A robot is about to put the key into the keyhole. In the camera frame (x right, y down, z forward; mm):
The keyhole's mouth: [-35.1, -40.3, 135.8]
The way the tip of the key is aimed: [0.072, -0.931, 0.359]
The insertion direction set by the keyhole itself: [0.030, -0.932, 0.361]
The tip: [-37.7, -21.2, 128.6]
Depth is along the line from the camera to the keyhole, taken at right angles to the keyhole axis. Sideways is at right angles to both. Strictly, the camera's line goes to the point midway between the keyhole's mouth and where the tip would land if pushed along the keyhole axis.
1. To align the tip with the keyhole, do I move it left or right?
right
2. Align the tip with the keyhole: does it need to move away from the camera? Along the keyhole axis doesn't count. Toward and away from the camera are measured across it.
no
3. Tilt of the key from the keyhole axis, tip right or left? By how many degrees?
right, 2°
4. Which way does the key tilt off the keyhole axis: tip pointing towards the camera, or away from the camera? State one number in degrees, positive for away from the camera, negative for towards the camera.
-1
